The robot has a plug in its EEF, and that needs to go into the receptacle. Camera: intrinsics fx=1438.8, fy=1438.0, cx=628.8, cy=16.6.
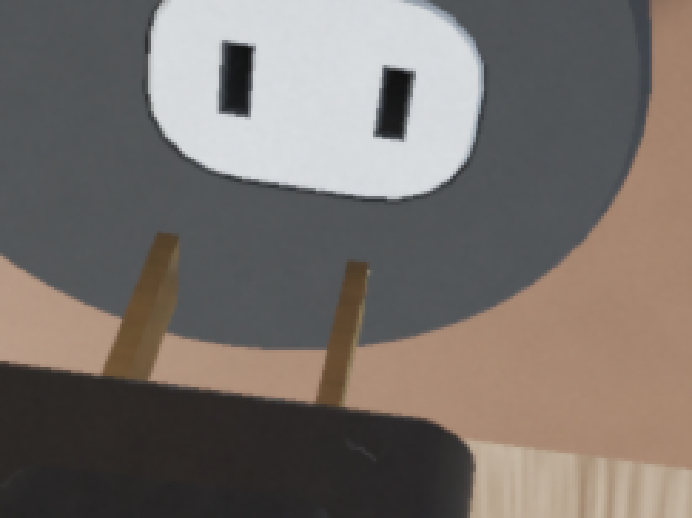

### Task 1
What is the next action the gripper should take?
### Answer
It's lined up and straight, so guide it straight in.
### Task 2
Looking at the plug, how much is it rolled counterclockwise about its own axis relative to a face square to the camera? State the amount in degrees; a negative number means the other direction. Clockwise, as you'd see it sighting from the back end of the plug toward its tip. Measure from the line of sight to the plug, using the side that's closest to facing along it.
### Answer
+8
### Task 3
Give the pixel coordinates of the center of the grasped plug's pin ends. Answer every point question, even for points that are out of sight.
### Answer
[262, 277]
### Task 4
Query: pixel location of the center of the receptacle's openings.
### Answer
[315, 92]
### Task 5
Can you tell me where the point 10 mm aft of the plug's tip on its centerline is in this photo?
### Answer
[229, 389]
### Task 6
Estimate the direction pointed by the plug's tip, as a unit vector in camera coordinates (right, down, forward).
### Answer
[0.00, -0.56, 0.83]
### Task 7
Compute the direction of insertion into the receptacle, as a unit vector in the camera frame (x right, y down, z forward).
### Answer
[0.00, -0.56, 0.83]
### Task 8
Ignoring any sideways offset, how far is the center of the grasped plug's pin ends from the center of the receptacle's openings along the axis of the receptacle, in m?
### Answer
0.0211 m
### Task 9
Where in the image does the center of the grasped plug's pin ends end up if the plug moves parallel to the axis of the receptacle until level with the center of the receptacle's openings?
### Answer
[316, 92]
